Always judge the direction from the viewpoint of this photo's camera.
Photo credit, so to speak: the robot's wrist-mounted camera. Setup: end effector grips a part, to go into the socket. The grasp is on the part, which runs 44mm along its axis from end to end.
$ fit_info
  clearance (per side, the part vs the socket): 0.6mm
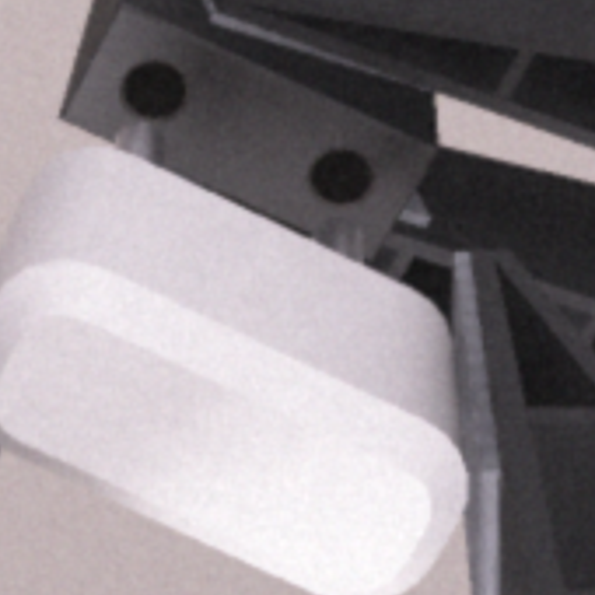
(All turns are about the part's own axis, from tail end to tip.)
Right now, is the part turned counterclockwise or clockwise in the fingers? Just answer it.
clockwise
